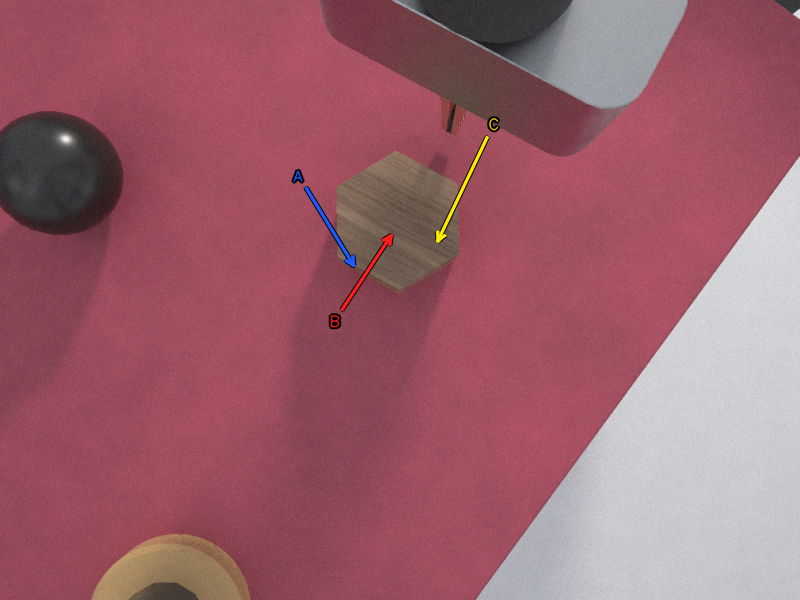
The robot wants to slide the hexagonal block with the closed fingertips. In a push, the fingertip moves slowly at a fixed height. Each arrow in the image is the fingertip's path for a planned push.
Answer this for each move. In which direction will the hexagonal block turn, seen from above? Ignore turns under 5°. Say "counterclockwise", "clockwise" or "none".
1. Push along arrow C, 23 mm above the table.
clockwise
